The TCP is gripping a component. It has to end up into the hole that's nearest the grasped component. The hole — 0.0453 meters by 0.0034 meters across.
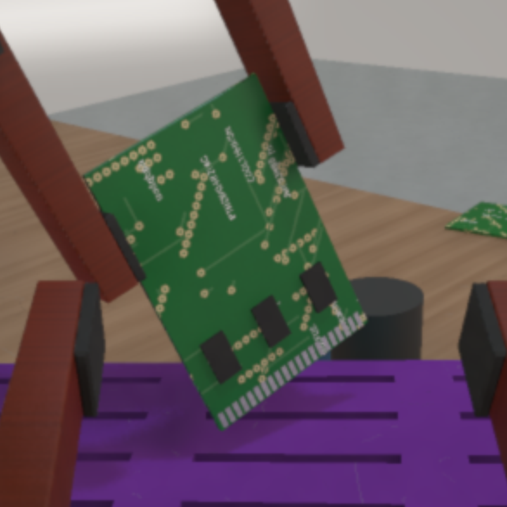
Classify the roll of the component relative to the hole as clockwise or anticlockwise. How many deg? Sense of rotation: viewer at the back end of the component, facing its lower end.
38° anticlockwise
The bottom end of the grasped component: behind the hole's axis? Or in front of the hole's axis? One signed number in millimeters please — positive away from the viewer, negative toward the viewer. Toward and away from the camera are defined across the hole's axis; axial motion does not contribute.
-3.6
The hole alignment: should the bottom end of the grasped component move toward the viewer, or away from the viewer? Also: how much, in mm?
3.6 mm away
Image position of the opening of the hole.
(299,415)
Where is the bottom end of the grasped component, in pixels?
(295,374)
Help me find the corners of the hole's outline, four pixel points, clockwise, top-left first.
(205,412), (397,412), (398,419), (203,419)
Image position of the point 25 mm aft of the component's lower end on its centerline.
(250,282)
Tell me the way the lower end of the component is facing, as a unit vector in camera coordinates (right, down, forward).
[0.42, 0.84, 0.33]
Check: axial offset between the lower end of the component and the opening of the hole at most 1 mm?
No
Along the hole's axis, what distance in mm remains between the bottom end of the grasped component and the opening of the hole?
12.9 mm
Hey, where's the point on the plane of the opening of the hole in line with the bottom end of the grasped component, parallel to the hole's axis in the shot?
(298,424)
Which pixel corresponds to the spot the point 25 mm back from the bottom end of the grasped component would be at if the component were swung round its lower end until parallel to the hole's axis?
(290,272)
